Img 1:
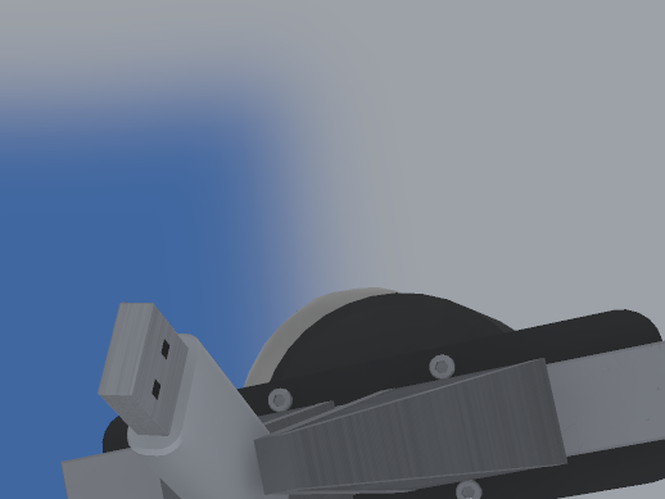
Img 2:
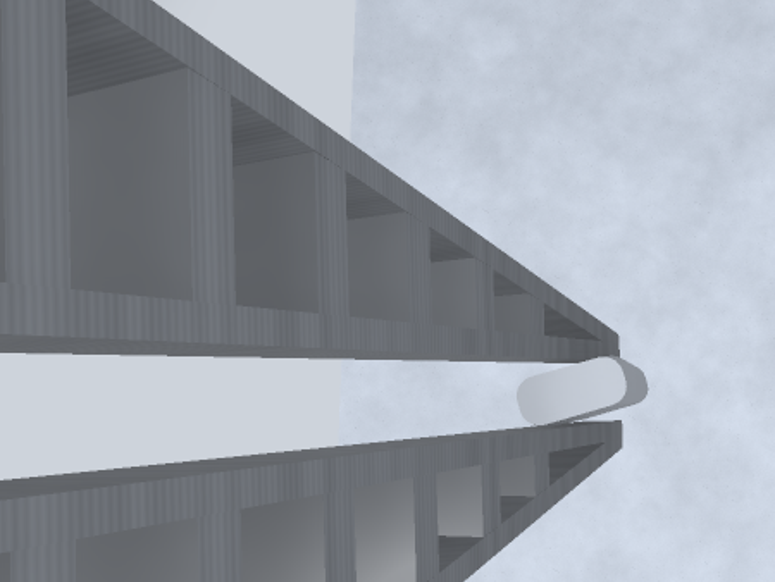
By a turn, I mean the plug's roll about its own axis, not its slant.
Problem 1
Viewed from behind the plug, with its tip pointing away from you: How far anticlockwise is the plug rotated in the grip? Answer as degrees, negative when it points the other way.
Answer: 14.3
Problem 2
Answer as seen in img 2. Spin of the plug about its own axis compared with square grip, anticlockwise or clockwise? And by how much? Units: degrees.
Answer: 14.3° anticlockwise
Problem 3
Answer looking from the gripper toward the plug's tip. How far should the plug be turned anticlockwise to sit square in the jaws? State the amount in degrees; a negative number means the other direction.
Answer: -14.3
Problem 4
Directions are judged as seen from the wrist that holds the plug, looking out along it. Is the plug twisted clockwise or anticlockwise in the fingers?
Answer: anticlockwise
